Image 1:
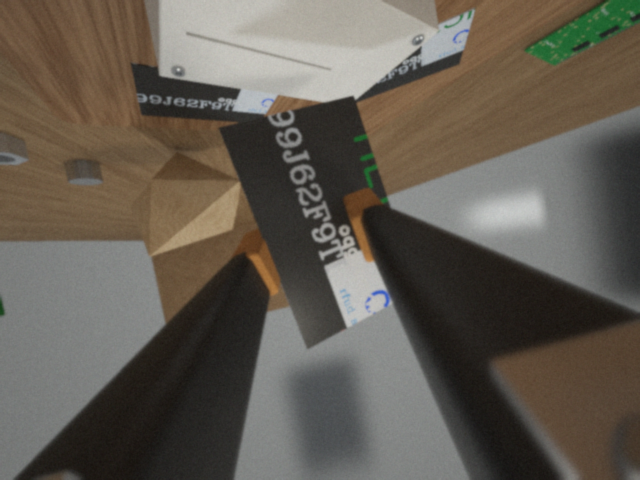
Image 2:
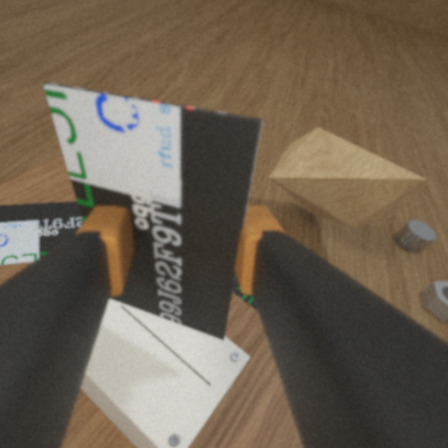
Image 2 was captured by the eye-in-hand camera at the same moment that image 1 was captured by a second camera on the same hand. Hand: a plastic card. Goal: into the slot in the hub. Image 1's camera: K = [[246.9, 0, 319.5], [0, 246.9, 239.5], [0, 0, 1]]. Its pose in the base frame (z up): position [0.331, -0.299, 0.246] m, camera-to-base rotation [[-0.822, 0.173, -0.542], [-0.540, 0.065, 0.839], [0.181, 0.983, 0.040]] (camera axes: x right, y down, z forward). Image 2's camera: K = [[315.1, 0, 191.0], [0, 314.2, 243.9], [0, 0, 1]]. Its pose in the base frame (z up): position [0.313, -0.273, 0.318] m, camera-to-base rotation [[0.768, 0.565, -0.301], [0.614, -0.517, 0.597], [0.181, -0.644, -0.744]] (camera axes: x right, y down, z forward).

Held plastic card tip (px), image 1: (291, 110)
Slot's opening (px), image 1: (270, 54)
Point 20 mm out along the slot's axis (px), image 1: (281, 110)
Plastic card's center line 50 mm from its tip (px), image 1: (336, 236)
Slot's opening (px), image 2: (163, 343)
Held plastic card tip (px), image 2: (161, 317)
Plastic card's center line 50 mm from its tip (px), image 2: (153, 223)
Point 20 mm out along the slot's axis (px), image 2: (169, 323)
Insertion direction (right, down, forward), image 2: [-0.18, 0.64, 0.74]
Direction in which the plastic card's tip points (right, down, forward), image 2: [-0.02, 0.72, 0.69]
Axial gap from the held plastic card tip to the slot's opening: 19 mm
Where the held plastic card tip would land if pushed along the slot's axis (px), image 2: (156, 337)
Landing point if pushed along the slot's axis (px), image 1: (281, 57)

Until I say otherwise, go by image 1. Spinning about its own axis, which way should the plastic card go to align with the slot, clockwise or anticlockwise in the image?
It should go clockwise.

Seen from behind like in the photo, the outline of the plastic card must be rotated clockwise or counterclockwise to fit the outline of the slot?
clockwise

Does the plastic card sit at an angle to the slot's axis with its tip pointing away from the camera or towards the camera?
Towards

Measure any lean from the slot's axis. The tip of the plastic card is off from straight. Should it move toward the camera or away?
away

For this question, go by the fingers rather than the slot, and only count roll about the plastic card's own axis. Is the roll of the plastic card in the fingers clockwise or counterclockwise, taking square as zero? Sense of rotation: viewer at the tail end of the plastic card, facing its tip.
Clockwise

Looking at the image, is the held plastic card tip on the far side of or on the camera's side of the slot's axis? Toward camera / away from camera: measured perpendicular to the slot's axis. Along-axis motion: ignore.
Far side

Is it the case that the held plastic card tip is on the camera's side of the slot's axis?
No

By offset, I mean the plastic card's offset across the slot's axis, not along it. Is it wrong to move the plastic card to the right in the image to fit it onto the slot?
Yes

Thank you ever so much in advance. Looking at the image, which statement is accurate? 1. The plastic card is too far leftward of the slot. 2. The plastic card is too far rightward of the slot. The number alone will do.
2

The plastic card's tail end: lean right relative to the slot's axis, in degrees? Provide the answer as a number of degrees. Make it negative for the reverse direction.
+10

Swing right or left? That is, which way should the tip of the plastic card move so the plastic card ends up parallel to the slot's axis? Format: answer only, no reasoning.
Right

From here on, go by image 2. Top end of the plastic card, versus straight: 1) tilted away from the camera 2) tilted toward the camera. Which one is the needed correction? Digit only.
2

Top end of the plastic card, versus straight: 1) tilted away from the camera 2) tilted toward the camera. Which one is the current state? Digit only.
1

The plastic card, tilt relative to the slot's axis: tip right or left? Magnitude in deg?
Right, 10°
